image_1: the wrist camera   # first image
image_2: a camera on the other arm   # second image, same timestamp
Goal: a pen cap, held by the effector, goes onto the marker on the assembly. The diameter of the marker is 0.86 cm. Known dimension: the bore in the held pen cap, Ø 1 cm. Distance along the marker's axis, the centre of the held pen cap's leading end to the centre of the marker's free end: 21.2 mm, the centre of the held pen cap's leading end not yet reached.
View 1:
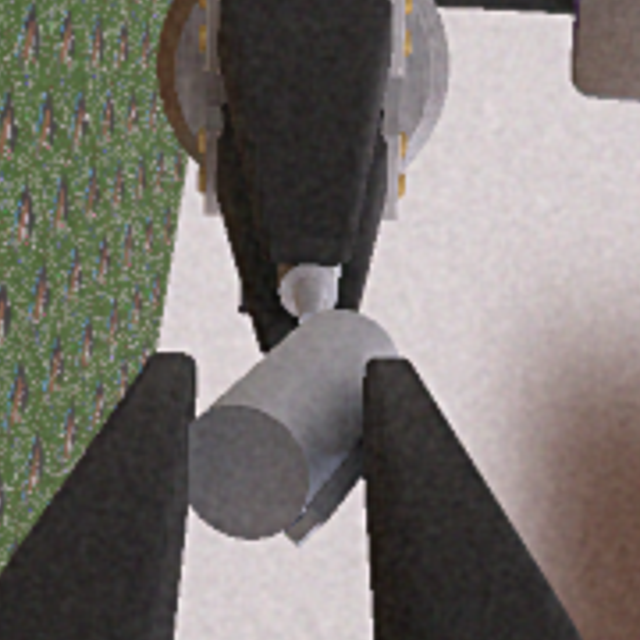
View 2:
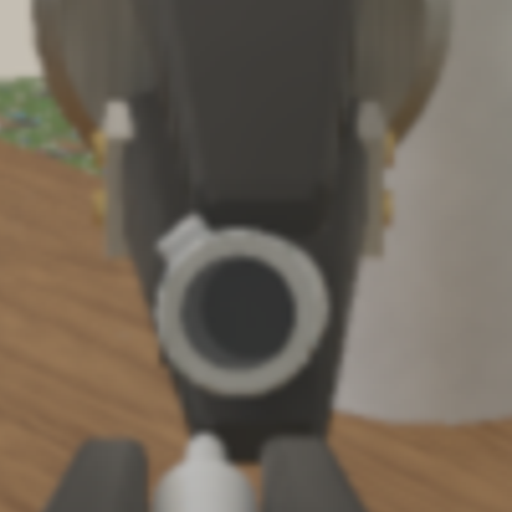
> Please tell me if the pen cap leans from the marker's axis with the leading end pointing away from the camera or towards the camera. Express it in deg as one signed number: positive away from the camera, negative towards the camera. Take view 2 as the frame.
-18.6
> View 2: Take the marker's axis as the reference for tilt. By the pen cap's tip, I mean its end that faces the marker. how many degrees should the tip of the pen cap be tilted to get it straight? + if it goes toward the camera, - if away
-18.6°
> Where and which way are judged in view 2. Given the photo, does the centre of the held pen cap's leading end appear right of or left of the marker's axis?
Right
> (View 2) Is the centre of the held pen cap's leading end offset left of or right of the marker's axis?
Right
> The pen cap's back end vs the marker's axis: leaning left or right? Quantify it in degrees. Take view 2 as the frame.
3.1 deg right
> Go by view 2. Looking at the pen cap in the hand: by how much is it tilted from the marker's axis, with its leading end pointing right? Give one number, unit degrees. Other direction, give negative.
-3.1
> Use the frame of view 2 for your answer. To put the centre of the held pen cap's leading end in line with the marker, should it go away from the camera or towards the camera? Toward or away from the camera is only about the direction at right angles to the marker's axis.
Away
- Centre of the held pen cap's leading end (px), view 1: [344, 366]
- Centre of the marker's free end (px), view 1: [309, 321]
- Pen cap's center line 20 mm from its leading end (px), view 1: [288, 424]
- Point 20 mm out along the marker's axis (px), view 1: [310, 384]
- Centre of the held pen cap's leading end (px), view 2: [238, 313]
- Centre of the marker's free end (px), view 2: [204, 451]
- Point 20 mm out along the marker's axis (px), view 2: [204, 359]
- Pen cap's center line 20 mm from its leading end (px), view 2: [248, 308]
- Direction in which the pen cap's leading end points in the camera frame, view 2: [-0.06, -0.06, -1.00]
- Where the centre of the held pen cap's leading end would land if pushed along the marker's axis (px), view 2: [241, 406]
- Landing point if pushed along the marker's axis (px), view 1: [339, 301]
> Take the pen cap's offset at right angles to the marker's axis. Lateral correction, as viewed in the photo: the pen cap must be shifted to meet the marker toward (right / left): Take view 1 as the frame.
Left
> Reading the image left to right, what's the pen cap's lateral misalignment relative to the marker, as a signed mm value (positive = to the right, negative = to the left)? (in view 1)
+4 mm
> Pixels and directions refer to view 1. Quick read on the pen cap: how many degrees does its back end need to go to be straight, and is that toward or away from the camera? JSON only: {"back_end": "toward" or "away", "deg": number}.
{"back_end": "away", "deg": 4.9}
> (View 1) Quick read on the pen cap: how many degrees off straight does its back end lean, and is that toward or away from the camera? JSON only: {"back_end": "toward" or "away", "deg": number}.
{"back_end": "toward", "deg": 4.9}
